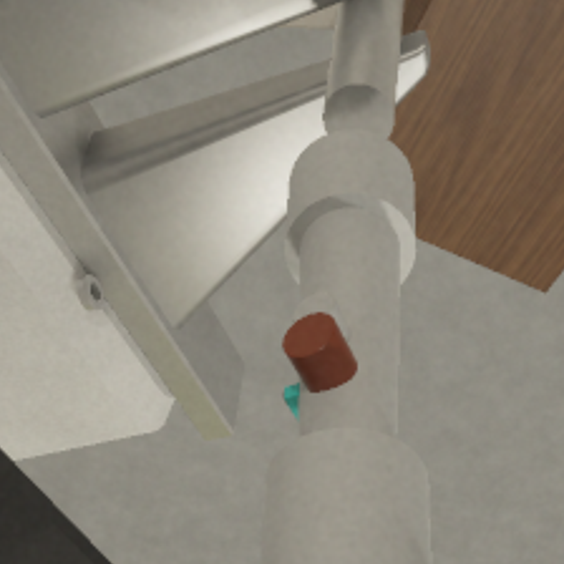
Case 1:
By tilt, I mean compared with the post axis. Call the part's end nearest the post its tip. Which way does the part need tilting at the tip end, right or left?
Right

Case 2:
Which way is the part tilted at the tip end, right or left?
Left

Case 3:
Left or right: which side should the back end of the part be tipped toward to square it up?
Left
